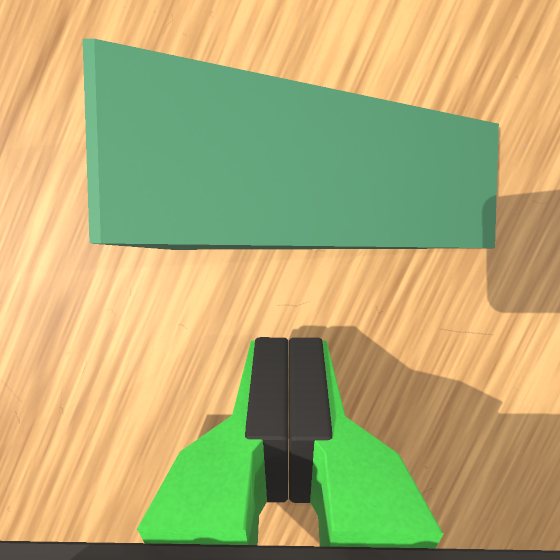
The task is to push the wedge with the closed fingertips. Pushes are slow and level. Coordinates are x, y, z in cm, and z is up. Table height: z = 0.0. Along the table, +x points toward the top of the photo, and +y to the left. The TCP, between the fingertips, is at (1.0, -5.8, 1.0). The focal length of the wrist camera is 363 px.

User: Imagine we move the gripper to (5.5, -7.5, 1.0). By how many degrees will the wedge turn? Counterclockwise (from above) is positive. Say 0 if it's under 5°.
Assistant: 30

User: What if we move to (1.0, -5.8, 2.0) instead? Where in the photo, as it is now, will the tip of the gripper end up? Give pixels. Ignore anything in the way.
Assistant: (288, 383)
